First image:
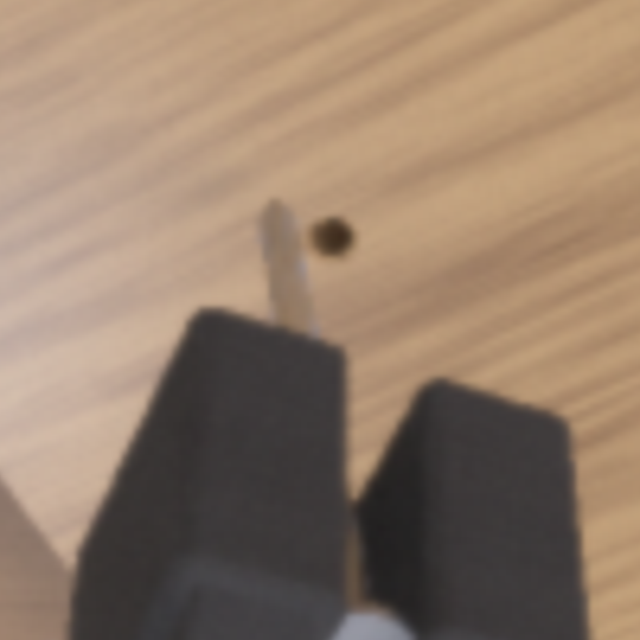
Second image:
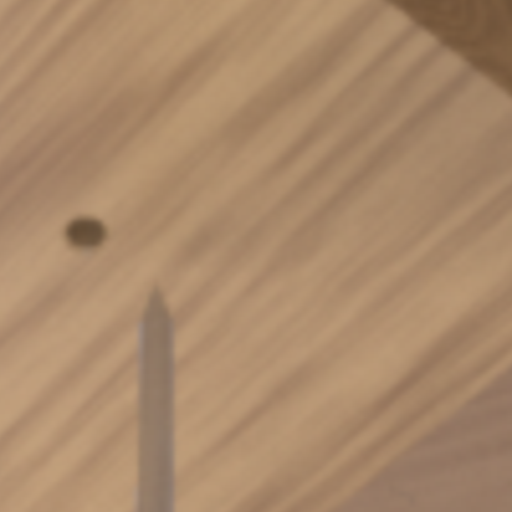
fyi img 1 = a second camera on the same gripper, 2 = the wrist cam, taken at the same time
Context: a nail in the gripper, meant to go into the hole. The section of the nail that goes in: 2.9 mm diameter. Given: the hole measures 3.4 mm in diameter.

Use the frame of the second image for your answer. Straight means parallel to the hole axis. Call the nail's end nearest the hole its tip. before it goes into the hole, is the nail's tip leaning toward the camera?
yes
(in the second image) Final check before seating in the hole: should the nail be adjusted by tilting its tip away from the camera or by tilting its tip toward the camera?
It should be adjusted by tilting its tip 8° away from the camera.
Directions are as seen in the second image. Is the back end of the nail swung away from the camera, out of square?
Yes
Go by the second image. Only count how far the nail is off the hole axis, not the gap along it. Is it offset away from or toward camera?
Away
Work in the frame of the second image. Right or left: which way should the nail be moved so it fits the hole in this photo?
left
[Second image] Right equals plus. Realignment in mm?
-6.0 mm
